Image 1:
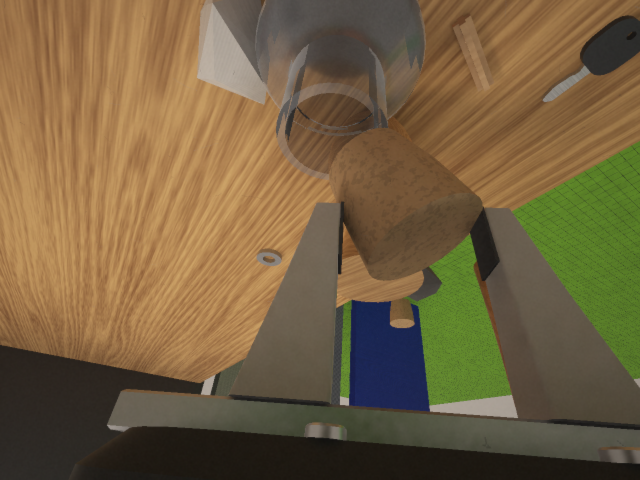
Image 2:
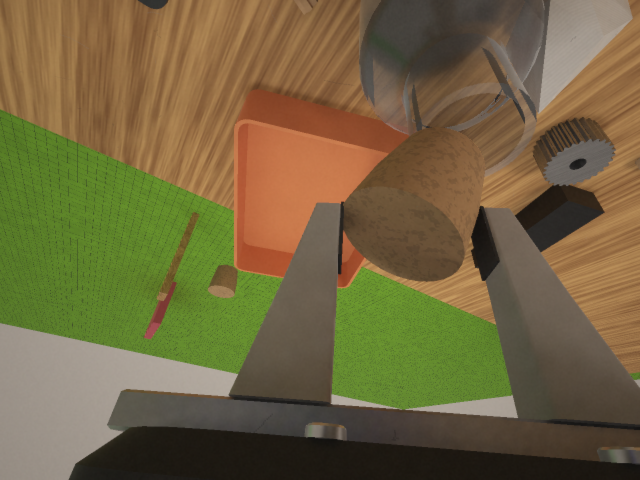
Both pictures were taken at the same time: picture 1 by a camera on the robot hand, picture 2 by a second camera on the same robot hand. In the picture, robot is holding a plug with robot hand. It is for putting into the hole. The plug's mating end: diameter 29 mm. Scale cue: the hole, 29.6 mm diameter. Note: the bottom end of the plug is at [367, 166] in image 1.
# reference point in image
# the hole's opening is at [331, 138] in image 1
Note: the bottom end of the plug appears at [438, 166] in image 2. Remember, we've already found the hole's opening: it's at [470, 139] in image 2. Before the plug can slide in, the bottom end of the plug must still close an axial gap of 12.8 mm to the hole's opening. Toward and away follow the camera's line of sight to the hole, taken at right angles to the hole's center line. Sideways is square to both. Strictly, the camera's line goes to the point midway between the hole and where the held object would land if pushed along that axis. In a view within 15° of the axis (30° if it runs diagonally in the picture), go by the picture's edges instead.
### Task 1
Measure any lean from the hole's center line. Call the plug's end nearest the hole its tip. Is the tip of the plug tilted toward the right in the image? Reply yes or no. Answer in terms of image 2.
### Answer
yes
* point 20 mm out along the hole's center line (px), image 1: [327, 182]
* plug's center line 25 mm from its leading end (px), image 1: [413, 227]
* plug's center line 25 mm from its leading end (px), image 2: [404, 225]
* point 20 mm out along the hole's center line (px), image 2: [484, 185]
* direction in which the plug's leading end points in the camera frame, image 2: [0.52, -0.70, 0.50]
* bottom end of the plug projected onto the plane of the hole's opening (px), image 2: [432, 139]
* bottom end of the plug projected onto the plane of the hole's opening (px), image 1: [367, 138]
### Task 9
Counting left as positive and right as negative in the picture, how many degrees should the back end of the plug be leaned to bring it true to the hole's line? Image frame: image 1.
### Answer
27°
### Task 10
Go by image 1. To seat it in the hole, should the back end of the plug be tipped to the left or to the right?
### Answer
left
